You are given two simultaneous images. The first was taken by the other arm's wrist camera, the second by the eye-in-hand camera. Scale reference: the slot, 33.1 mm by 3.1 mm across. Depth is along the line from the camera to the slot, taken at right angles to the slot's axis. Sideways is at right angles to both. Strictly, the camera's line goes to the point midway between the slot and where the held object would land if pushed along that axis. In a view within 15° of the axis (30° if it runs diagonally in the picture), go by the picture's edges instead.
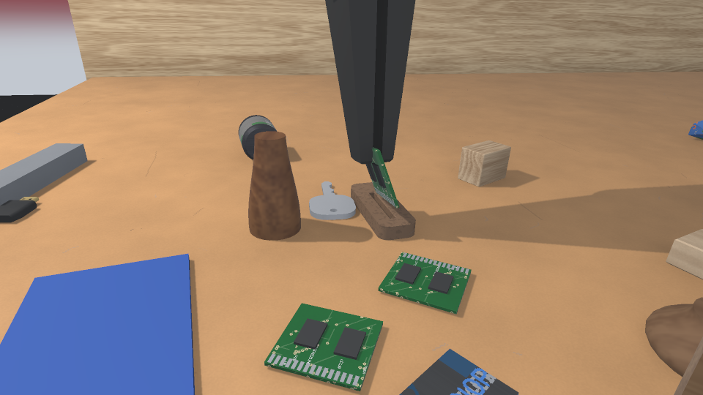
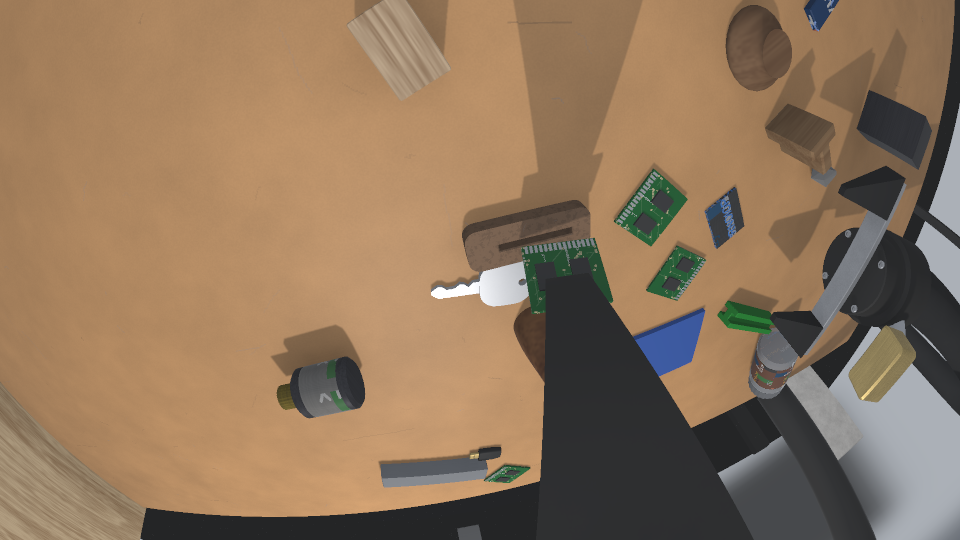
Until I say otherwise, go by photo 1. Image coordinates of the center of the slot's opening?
(381, 204)
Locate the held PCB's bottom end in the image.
(387, 199)
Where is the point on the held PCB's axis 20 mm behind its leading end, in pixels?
(374, 164)
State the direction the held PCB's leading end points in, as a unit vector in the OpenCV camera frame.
[0.34, 0.88, 0.34]
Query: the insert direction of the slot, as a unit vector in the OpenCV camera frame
[-0.02, 0.91, 0.42]
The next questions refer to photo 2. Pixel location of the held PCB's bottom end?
(558, 243)
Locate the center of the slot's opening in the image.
(536, 239)
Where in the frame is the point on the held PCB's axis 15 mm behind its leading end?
(565, 273)
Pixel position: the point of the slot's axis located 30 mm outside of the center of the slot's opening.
(562, 281)
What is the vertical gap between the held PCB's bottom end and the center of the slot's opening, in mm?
6 mm
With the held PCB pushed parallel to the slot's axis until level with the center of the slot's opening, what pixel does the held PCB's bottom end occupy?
(553, 235)
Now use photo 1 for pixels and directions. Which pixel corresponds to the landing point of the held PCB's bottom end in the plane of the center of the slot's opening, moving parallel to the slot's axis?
(386, 210)
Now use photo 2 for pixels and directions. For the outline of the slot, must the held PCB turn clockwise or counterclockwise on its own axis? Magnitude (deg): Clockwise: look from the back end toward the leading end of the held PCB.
0°
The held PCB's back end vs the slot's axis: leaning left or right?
left
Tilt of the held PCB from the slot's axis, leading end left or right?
right
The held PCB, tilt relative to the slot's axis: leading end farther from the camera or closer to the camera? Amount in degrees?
closer, 14°
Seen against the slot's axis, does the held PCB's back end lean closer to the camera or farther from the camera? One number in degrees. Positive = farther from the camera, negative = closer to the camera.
14
